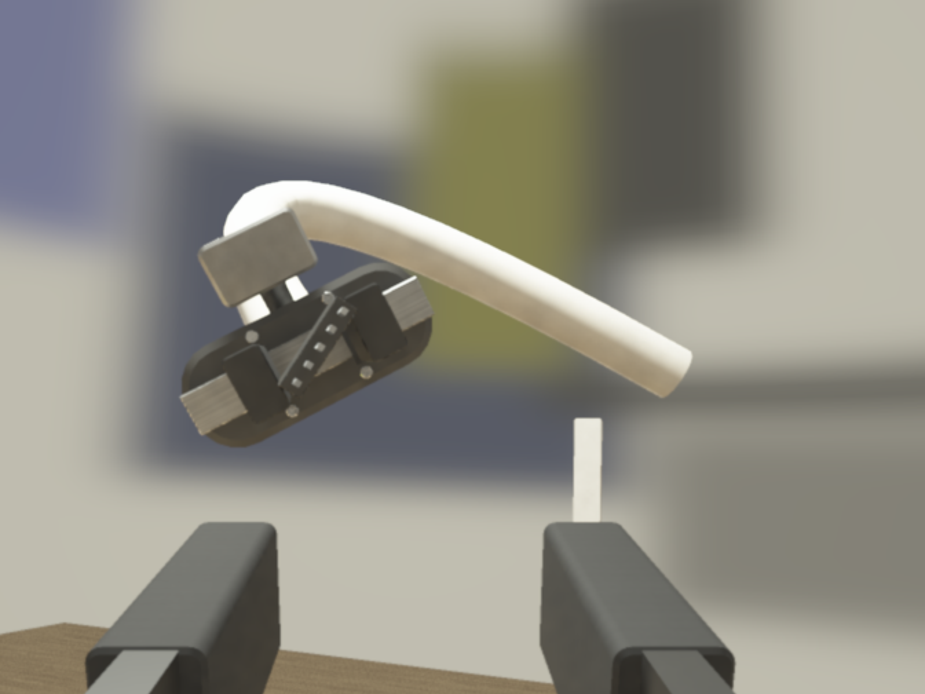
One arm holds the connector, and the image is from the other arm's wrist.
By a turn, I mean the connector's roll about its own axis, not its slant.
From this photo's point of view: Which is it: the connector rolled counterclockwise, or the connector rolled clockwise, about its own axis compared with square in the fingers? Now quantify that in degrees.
29° counterclockwise
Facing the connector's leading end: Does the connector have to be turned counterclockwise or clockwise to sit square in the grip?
Clockwise
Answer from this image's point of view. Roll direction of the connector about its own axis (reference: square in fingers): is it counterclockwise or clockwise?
Counterclockwise
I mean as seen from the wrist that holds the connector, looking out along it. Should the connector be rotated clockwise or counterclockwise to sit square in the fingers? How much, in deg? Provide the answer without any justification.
29° counterclockwise
